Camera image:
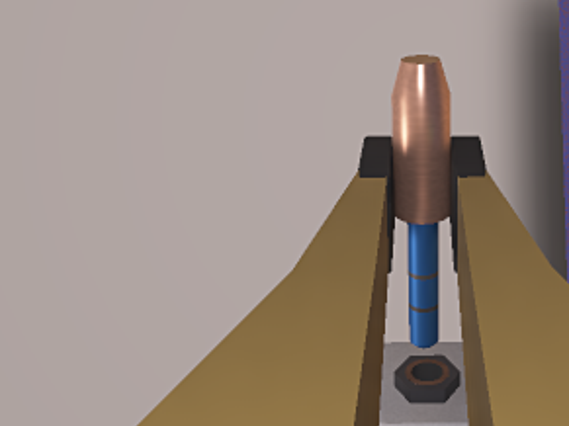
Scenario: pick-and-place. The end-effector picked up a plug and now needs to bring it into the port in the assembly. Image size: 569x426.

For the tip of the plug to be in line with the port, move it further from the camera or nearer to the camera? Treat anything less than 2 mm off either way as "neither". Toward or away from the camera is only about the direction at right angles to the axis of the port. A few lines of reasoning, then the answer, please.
Tip at (424, 342), port at (427, 371)
Gap along the axis ≈ 7.4 mm
Pushed straight in, it lands at (424, 372)
Its miss has a component of 0.5 px nearer to the camera
Scale that way ≈ 2.76 px/mm
Offset = 0.5 / 2.76 = 0.2 mm
=> neither
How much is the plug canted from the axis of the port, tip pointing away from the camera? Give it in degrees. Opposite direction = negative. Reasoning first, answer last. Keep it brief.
If it were straight, the plug would be seen about 57° from end-on
It's seen about 58° from end-on
Its rear end leans 58 - 57 = 1° further from the camera, so its tip points nearer to the camera
=> -1
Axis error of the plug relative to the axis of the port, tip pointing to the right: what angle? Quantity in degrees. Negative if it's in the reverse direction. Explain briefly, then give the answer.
Tip at (424, 342)
50 mm back along its center line: (421, 117)
If it were straight, that would be at (423, 118)
The difference has a component of 1.9 px to the left
At about 5.15 px/mm, that's 1.9 / 5.15 = 0.4 mm
Its rear end leans asin(0.4 / 50) = 0° that way
=> 0
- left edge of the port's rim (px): (411, 372)
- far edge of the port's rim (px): (427, 362)
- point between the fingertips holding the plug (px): (422, 178)
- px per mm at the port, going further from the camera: 2.8
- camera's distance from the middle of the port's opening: 19.0 cm
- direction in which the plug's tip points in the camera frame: [0.01, 0.95, 0.30]
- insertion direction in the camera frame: [0.00, 0.95, 0.31]
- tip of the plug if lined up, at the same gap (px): (427, 342)
